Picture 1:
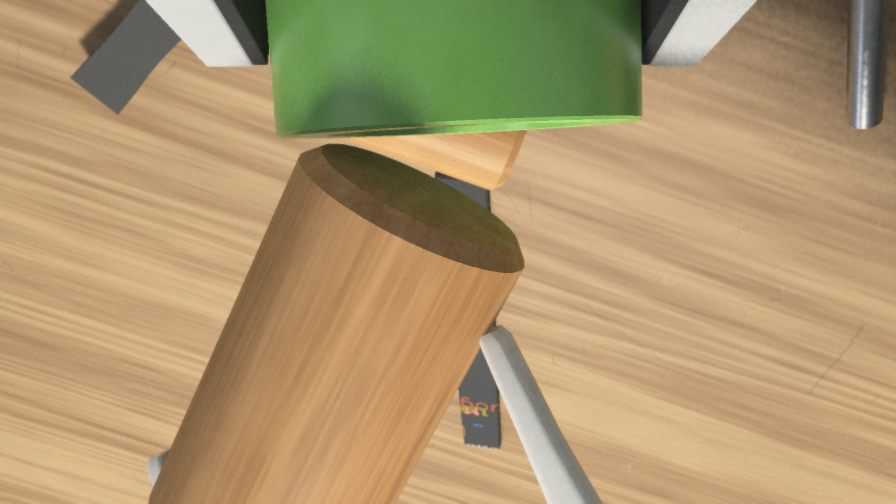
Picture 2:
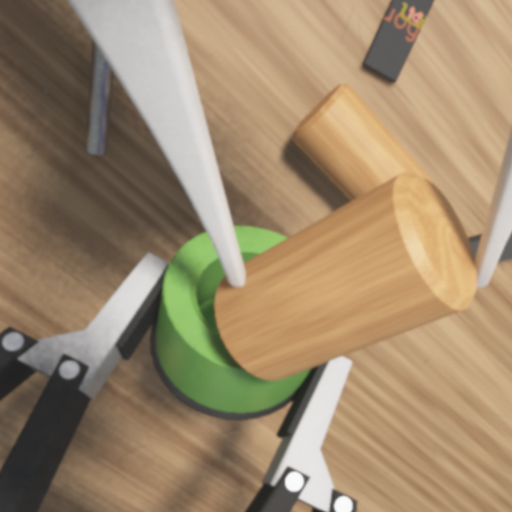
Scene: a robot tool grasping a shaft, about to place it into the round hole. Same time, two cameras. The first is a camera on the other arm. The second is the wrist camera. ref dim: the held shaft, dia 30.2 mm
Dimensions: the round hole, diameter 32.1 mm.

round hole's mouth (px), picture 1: (458, 129)
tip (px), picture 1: (421, 193)
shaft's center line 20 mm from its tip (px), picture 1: (354, 331)
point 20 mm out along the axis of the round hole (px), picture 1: (465, 273)
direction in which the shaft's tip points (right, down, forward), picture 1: [0.44, -0.86, -0.26]
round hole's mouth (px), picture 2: (256, 293)
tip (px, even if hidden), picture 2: (257, 324)
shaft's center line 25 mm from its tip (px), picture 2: (333, 288)
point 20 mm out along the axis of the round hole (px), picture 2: (273, 249)
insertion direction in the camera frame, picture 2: [-0.35, 0.55, 0.76]
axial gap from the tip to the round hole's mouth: 8 mm
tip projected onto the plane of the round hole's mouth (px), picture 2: (251, 339)
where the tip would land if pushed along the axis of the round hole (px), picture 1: (418, 129)
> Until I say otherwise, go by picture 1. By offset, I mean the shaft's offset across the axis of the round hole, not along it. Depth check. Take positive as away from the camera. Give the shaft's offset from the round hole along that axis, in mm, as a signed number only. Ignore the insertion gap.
-14
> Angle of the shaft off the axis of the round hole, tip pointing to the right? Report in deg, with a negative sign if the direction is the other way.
+29
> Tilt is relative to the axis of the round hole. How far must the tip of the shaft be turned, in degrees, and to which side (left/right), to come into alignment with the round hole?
29 degrees, left
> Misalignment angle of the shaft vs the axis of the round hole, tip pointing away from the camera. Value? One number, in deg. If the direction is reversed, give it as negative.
-10
